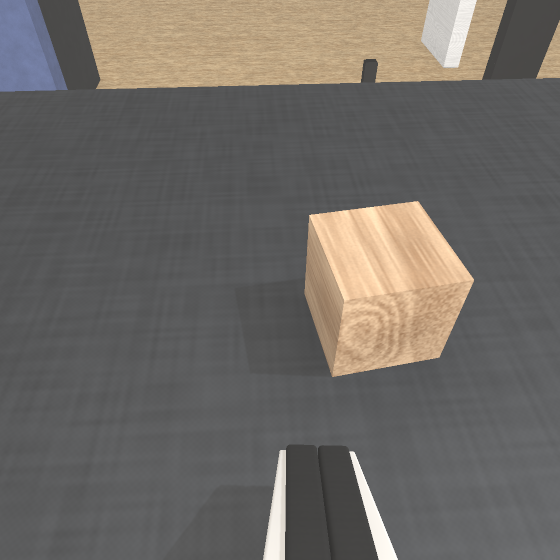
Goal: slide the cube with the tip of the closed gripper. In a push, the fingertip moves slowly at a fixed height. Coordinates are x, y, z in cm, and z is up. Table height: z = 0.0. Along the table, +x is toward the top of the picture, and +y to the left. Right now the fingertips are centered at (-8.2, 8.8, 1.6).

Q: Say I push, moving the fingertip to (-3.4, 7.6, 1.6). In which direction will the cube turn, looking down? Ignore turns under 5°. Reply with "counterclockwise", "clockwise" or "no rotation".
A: clockwise

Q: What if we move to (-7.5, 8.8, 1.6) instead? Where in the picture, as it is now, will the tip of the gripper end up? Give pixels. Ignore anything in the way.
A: (314, 450)
